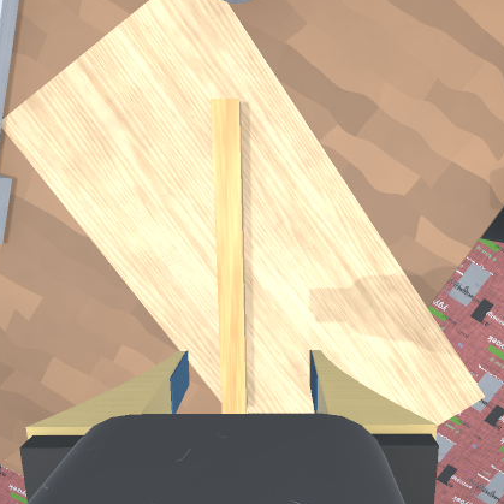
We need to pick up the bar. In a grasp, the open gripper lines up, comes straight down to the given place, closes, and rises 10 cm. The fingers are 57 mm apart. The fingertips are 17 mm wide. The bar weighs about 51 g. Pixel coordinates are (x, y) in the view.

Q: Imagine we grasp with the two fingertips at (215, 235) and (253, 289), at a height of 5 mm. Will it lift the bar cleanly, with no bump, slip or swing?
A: No
